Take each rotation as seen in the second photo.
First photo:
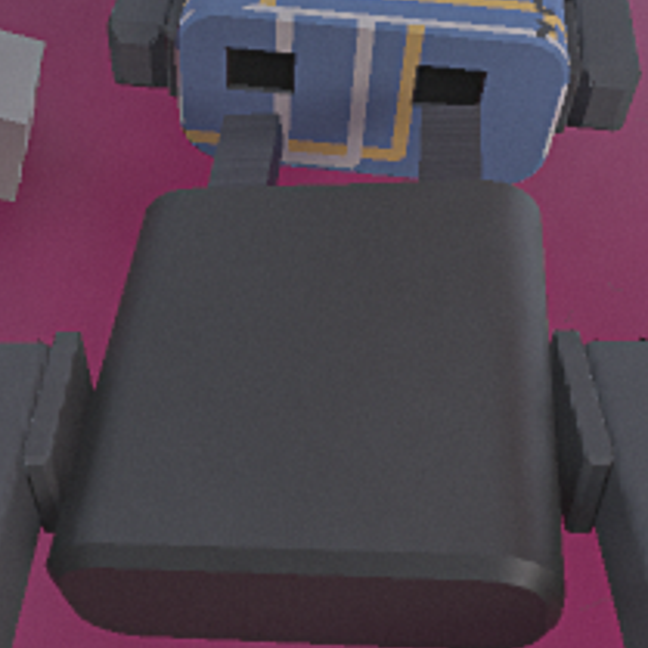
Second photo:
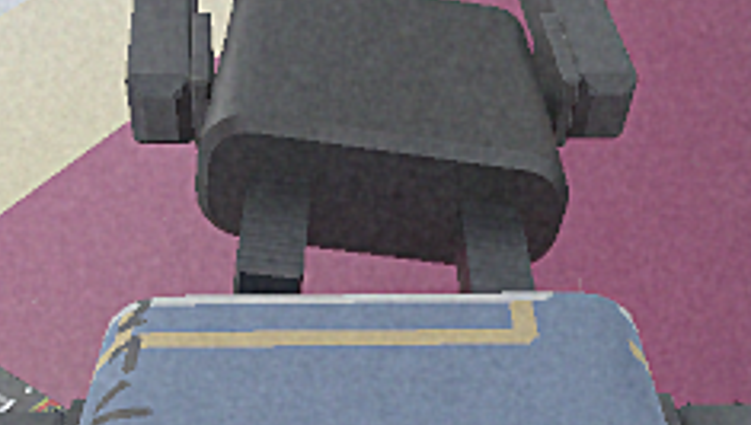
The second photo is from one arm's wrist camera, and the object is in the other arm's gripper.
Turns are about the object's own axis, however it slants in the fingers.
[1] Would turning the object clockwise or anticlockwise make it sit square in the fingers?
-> anticlockwise

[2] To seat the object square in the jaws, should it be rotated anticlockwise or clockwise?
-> anticlockwise
